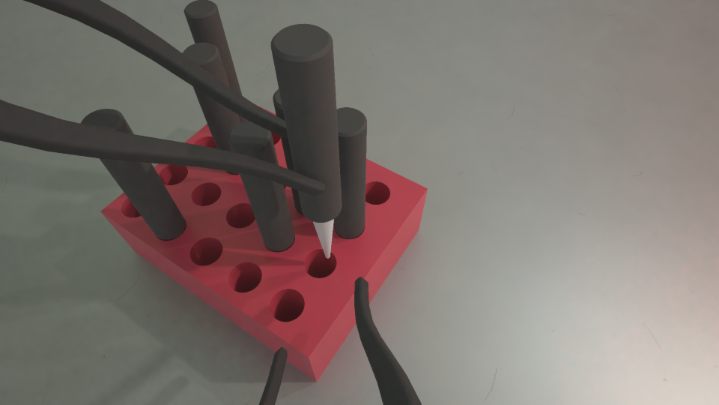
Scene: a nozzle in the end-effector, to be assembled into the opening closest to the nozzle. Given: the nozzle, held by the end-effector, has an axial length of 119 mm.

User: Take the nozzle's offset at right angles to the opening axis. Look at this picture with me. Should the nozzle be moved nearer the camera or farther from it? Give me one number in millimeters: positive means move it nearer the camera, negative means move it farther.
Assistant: -1.9 mm
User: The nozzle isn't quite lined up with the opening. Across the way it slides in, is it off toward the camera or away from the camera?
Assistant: toward
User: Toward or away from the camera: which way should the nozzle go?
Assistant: Away from the camera
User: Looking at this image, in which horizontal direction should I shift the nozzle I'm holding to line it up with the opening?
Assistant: To the left.
